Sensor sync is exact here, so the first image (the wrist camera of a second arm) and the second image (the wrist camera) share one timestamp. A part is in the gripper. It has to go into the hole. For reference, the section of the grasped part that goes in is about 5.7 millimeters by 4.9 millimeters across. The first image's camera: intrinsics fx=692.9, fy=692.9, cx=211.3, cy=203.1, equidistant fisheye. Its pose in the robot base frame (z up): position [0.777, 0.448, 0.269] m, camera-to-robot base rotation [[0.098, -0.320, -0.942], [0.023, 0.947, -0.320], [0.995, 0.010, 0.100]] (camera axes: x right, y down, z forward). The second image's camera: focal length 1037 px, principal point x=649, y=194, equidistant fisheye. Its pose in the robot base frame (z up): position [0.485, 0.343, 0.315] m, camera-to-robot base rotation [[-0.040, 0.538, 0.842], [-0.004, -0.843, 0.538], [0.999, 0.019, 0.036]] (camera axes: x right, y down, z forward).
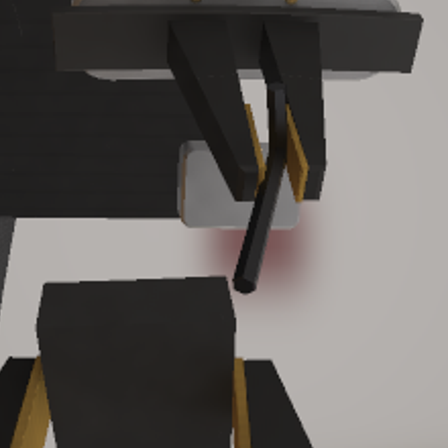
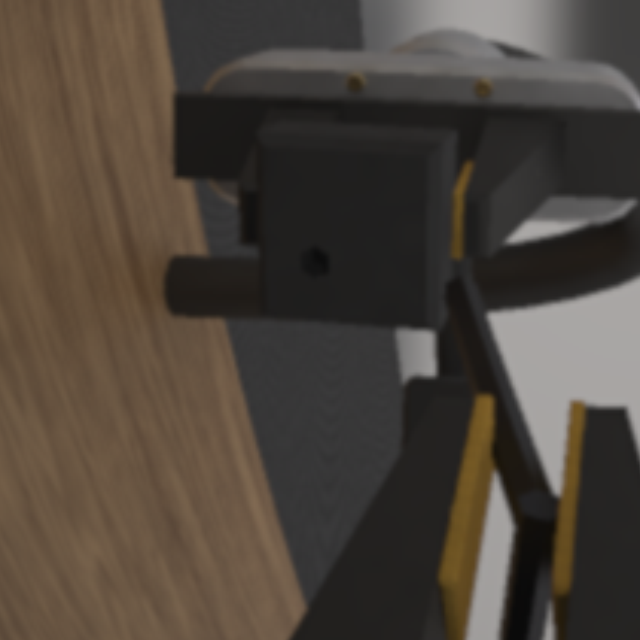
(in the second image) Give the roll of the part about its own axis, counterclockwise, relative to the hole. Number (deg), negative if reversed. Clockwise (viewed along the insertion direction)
-5

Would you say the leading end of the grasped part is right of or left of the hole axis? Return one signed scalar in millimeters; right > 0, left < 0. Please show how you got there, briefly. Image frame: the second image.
Tip at x=459, y=290, hole at x=315, y=262
Gap along the axis ≈ 14.7 mm
Pushed straight in, it lands at x=473, y=264
Its miss has a component of 158.4 px right
Scale that way ≈ 5.54 px/mm
Offset = 158.4 / 5.54 = 28.6 mm
Answer: 28.6

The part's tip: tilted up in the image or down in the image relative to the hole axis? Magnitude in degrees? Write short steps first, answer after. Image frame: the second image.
Tip at x=459, y=290
50 mm back along its center line: x=523, y=481
If it were straight, that would be at x=389, y=422
The difference has a component of 67.1 px down in the image
At about 7.65 px/mm, that's 67.1 / 7.65 = 8.8 mm
Its rear end leans asin(8.8 / 50) = 10° that way, so its tip points up in the image
Answer: 10° up

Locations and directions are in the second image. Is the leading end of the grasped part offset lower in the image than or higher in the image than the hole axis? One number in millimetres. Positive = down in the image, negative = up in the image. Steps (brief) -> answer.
Tip at x=459, y=290, hole at x=315, y=262
Gap along the axis ≈ 14.7 mm
Pushed straight in, it lands at x=473, y=264
Its miss has a component of 0.3 px down in the image
Scale that way ≈ 5.51 px/mm
Offset = 0.3 / 5.51 = 0.1 mm
Answer: 0.1
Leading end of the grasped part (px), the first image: x=243, y=286
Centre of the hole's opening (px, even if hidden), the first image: x=110, y=325
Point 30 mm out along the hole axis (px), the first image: x=113, y=249
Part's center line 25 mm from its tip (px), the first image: x=261, y=219
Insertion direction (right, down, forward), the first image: [0.10, 0.44, -0.89]
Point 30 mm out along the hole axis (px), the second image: x=258, y=318
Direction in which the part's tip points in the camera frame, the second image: [-0.31, -0.37, 0.88]
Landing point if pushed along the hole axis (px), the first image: x=254, y=326
